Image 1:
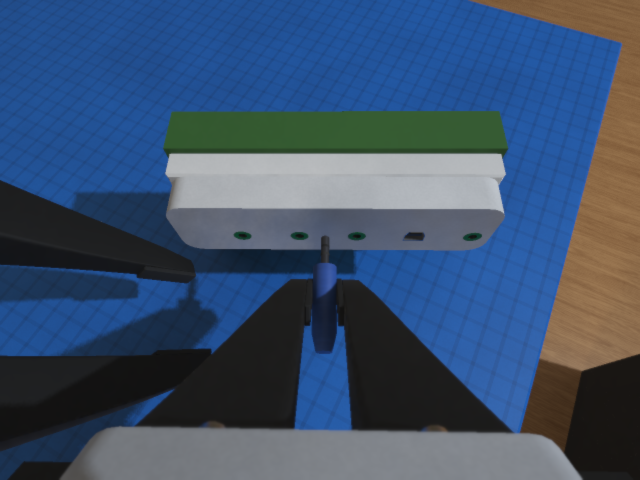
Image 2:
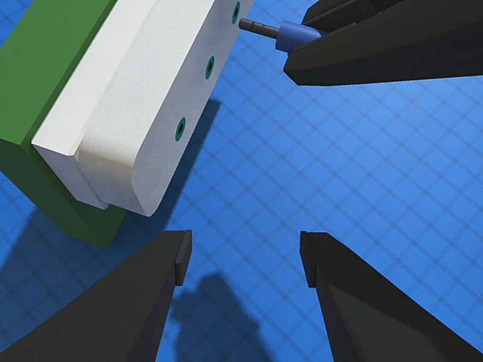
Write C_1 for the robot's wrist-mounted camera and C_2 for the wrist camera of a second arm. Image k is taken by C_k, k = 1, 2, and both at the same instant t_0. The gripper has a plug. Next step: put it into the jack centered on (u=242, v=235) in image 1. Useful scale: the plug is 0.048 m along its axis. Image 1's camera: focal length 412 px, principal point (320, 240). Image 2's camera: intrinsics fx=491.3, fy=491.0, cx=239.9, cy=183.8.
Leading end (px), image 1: (325, 236)
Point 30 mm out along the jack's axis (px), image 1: (235, 298)
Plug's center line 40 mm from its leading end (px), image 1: (324, 330)
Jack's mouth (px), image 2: (180, 129)
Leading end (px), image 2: (239, 23)
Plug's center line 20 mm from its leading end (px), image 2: (297, 39)
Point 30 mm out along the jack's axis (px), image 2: (267, 157)
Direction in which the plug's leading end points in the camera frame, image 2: [-0.94, -0.32, 0.13]
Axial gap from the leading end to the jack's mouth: 6.6 mm
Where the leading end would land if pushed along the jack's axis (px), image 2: (221, 17)
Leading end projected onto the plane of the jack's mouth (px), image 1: (325, 223)

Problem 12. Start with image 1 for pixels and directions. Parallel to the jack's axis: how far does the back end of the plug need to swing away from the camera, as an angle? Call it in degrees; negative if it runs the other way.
0.0

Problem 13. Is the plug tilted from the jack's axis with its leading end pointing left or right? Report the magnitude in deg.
0.0°

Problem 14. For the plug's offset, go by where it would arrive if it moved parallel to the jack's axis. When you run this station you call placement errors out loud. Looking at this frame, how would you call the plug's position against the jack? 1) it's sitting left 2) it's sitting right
2

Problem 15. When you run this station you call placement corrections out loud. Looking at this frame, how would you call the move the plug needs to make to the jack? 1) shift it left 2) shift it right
1

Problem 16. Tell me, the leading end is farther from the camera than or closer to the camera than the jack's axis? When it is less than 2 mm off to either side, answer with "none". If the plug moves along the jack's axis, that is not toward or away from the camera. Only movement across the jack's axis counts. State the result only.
Closer
